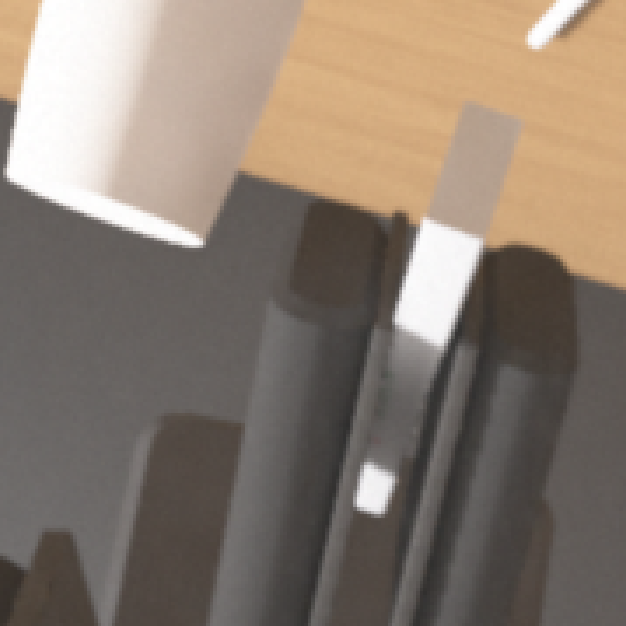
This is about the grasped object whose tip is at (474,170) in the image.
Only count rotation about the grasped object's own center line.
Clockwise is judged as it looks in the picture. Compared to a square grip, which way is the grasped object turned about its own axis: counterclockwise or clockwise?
clockwise

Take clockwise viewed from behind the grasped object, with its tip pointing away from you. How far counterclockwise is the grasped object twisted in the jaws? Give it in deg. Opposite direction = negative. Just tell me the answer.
6.9
